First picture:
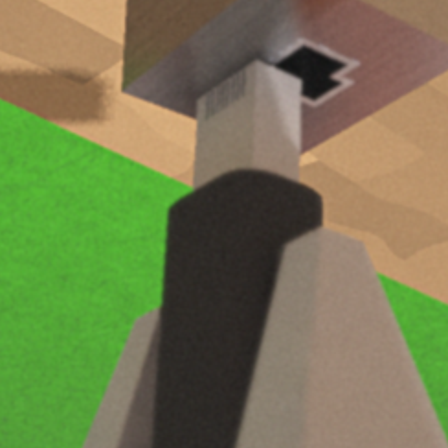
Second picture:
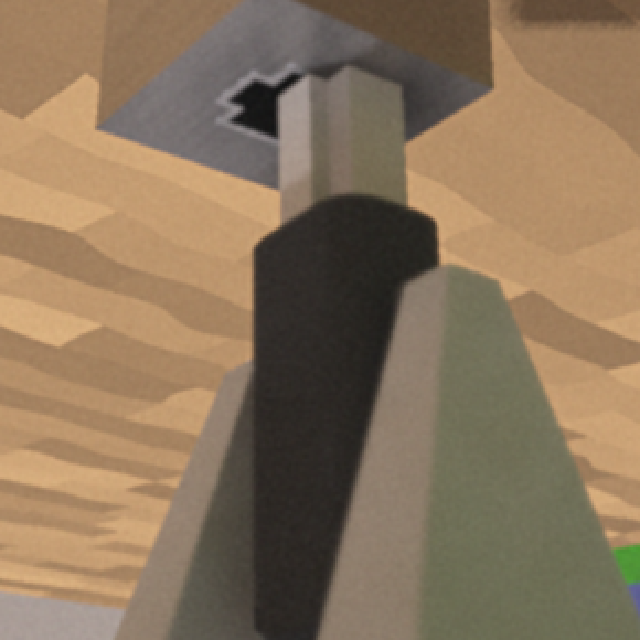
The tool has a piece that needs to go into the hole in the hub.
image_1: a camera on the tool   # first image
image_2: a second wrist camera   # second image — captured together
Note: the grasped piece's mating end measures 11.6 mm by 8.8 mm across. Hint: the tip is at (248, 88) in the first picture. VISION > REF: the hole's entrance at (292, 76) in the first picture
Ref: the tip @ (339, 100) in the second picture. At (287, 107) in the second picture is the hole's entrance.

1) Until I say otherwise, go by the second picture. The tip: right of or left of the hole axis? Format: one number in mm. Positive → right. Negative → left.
5.2
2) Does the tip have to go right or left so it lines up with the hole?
Left
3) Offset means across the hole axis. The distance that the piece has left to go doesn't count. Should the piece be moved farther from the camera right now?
Yes
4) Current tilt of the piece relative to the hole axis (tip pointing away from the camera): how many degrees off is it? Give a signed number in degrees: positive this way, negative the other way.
0
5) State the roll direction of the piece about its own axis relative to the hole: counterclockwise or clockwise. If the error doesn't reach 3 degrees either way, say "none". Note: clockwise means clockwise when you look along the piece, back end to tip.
none
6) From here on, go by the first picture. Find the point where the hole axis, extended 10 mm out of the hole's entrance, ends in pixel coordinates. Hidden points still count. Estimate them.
(294, 151)
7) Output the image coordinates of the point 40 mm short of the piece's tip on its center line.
(236, 421)
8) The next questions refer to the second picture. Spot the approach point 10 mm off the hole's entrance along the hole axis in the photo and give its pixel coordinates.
(285, 195)
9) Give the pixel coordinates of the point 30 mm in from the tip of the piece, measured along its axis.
(348, 385)
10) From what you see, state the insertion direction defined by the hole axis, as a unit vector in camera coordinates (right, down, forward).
[0.00, -0.91, 0.42]
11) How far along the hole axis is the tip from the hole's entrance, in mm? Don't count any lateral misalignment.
0.4 mm
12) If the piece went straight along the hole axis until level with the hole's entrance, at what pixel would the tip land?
(339, 97)
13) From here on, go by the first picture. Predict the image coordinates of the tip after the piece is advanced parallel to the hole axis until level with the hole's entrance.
(248, 85)
